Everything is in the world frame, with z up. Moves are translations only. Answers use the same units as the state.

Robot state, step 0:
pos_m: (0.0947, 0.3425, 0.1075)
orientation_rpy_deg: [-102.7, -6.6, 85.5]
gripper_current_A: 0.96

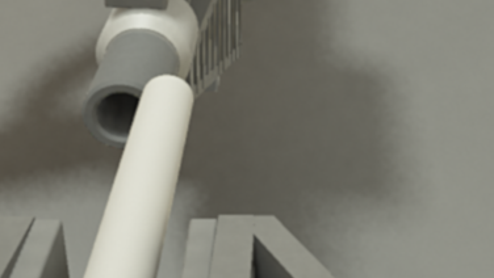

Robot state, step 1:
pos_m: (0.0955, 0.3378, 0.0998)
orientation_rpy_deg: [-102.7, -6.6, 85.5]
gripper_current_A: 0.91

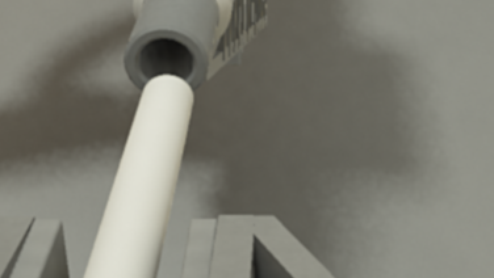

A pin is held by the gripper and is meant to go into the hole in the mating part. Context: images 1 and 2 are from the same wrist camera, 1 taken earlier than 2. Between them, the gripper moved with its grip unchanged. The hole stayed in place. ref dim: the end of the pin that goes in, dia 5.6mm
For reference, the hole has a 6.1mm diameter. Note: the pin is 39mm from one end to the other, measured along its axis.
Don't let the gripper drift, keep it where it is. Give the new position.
(0.0955, 0.3378, 0.0998)

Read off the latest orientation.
[-102.7, -6.6, 85.5]
